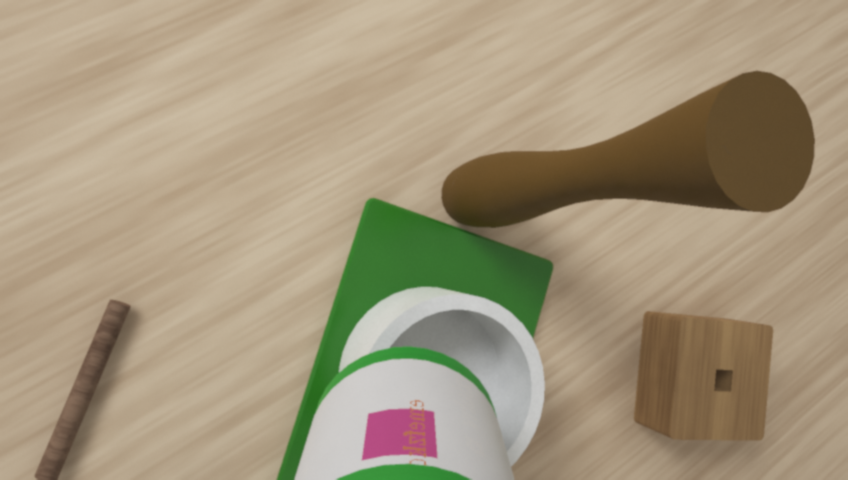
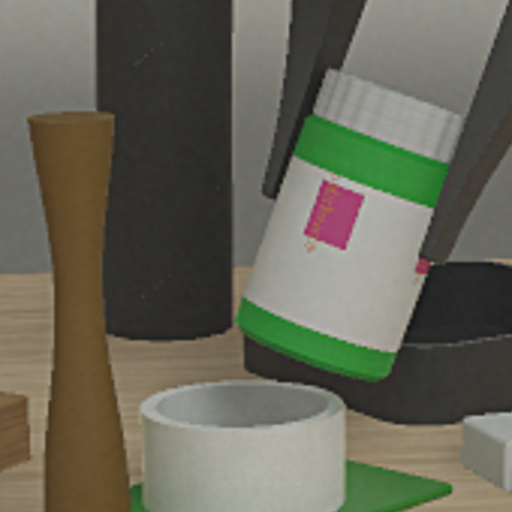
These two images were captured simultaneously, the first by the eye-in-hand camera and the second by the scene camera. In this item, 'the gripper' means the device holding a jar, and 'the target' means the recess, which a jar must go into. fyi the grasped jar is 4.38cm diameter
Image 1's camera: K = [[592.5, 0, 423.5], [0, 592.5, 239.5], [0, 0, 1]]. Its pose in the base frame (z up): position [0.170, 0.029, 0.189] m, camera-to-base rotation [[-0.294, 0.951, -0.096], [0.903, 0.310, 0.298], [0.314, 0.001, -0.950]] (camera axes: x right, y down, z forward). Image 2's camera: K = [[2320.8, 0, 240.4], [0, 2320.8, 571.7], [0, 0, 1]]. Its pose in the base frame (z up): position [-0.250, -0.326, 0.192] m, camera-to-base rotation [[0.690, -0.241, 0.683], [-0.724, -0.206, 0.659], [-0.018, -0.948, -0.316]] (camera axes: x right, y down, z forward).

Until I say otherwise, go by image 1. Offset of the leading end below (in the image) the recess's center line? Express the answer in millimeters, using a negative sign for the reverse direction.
2.7
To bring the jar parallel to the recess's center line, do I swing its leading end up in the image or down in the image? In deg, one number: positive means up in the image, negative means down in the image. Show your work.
Leading end at (405, 427)
10 mm back along its center line: (405, 451)
If it were straight, that would be at (418, 441)
The difference has a component of 9.8 px down in the image
At about 4.44 px/mm, that's 9.8 / 4.44 = 2.2 mm
Its rear end leans asin(2.2 / 10) = 13° that way, so its leading end points up in the image
Answer: -13
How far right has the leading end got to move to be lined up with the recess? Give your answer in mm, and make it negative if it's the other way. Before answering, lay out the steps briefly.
Leading end at (405, 427), recess at (455, 394)
Gap along the axis ≈ 15.3 mm
Pushed straight in, it lands at (389, 410)
Its miss has a component of 66.4 px left
Scale that way ≈ 3.52 px/mm
Offset = 66.4 / 3.52 = 18.9 mm
Answer: 18.9
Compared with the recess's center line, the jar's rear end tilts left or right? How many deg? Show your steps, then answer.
Leading end at (405, 427)
10 mm back along its center line: (405, 451)
If it were straight, that would be at (418, 441)
The difference has a component of 12.2 px left
At about 4.27 px/mm, that's 12.2 / 4.27 = 2.9 mm
Its rear end leans asin(2.9 / 10) = 17° that way, so its leading end points right
Answer: left, 17 degrees
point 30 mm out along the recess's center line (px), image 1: (503, 427)
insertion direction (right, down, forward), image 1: [-0.31, 0.00, 0.95]
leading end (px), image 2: (309, 353)
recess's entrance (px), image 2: (242, 405)
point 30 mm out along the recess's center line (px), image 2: (240, 296)
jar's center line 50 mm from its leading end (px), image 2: (374, 175)
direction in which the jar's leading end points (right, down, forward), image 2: [-0.34, 0.91, 0.23]
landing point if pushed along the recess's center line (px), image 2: (309, 409)
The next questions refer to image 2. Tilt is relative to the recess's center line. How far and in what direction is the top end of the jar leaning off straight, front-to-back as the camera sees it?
5° away from the camera
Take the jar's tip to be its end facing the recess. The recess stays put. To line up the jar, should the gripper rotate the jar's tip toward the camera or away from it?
Rotate the tip 5° away from the camera.
